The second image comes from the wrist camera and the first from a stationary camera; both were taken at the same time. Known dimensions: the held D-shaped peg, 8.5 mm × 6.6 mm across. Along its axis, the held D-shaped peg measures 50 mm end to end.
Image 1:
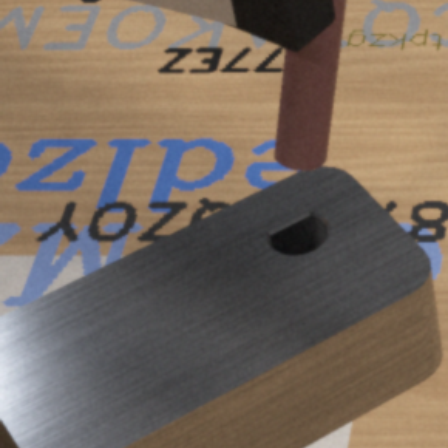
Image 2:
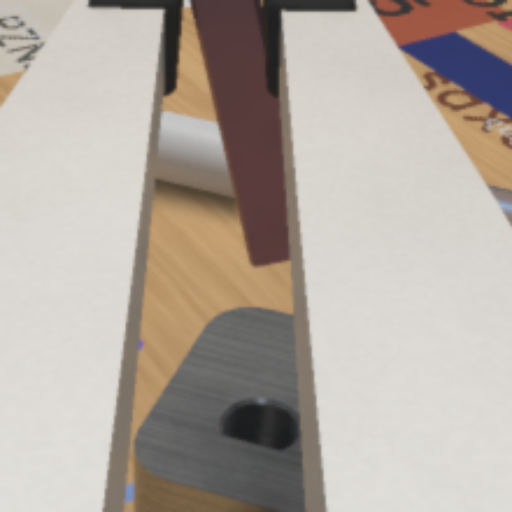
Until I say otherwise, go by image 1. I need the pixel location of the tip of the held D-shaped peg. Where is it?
(300, 155)

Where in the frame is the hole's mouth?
(298, 232)

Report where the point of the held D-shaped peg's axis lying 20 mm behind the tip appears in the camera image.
(312, 47)

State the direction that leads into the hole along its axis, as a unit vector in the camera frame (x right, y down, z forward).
[0.05, 0.79, 0.61]

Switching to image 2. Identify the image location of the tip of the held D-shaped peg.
(281, 253)

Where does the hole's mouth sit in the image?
(260, 425)

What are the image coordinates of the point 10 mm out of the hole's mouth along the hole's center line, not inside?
(262, 360)

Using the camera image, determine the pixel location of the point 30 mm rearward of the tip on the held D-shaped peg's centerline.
(232, 32)

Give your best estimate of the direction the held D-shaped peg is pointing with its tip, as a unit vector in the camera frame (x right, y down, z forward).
[0.20, 0.95, 0.24]

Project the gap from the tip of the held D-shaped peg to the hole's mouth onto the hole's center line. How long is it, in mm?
21.6 mm

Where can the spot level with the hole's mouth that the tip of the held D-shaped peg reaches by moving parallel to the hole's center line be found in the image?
(277, 393)

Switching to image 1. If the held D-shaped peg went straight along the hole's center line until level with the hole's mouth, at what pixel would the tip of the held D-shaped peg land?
(318, 254)

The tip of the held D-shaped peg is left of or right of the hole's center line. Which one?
right

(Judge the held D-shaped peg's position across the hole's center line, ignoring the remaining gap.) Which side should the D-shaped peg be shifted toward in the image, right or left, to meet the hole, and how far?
Left, 2.5 mm

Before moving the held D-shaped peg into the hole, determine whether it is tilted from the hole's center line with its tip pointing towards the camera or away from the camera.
towards

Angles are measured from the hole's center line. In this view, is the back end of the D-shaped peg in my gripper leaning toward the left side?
No

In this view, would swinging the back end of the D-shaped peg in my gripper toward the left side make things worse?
No

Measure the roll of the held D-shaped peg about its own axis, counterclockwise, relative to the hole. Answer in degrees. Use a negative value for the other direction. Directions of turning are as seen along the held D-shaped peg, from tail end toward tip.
+21

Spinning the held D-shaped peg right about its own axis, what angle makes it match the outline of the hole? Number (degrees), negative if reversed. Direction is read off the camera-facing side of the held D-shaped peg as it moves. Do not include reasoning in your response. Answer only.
-21

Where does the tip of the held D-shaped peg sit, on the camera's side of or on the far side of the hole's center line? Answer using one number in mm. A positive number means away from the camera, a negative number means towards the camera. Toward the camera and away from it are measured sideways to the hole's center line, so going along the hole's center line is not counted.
-6.0

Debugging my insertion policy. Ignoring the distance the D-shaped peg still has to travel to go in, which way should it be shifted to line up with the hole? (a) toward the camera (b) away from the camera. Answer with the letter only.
b

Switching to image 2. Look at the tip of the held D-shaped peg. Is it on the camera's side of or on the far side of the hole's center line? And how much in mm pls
far side, 6.2 mm

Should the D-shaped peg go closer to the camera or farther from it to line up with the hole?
Closer
